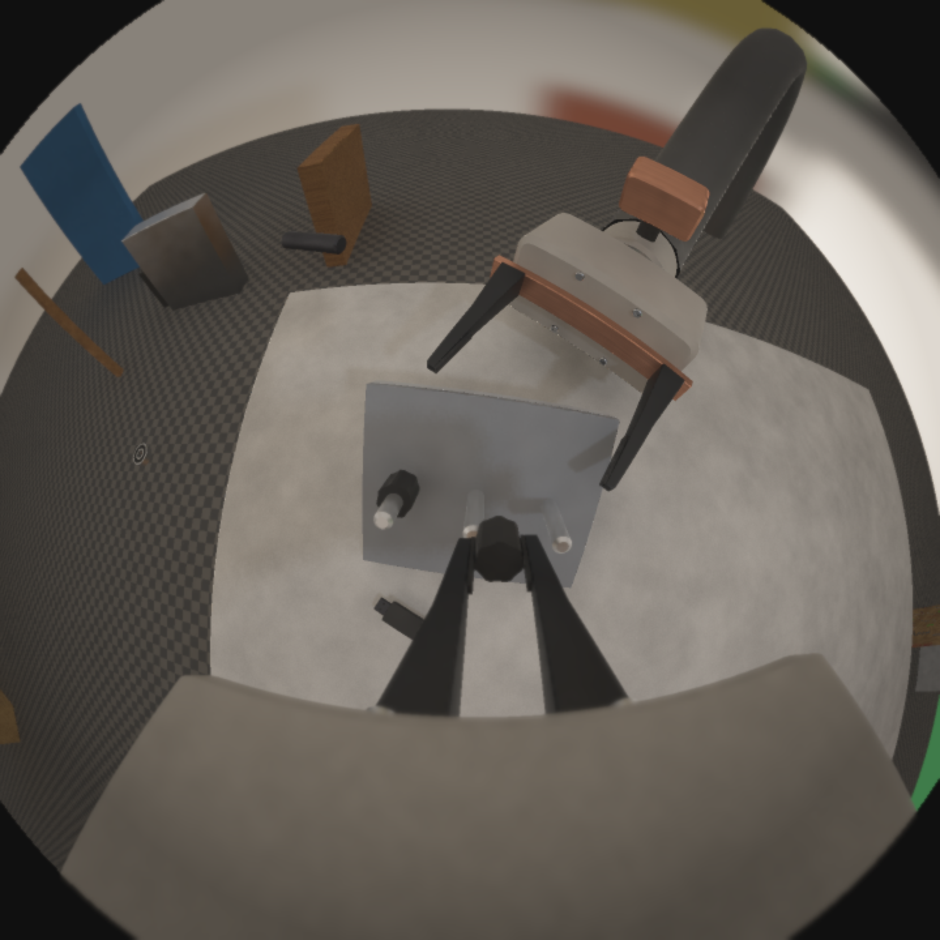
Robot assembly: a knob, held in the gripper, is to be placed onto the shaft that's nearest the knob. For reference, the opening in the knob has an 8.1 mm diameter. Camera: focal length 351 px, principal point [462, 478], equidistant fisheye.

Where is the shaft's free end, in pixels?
[473, 536]
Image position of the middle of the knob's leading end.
[497, 534]
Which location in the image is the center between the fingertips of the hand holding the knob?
[497, 540]
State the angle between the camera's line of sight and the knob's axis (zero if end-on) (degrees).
30.3°
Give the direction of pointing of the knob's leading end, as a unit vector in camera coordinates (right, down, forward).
[0.07, -0.36, 0.93]
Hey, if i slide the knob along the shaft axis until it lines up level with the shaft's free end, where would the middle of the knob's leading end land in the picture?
[497, 531]
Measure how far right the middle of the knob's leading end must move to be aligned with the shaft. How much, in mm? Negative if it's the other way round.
-9
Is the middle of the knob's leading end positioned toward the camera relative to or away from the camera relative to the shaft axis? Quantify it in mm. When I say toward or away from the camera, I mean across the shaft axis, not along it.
toward, 2 mm
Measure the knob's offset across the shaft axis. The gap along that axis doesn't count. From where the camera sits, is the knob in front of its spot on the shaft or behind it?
in front
